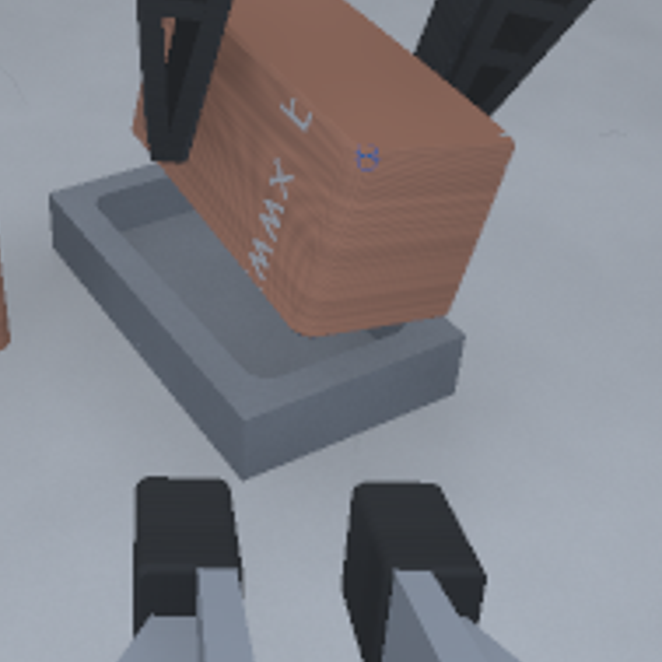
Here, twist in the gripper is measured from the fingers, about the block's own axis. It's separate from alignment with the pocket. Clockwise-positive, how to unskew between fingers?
+18°

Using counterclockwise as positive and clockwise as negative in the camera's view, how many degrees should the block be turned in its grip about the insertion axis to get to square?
-18°

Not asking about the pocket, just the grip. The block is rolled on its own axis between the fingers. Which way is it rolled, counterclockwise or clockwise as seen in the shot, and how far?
Counterclockwise, 18°

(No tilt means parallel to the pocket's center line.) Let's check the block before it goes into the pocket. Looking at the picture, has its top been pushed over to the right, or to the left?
Right

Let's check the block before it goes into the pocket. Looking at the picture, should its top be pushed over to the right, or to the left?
Left

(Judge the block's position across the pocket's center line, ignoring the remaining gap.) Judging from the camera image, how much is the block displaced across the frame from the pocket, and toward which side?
5.9 mm toward the right

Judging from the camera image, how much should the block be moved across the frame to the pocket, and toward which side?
5.9 mm toward the left

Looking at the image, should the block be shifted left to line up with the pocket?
Yes

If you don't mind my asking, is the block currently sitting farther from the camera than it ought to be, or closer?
closer

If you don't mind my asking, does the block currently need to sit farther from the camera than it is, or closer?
farther

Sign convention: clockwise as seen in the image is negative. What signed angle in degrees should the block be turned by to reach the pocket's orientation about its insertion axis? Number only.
2
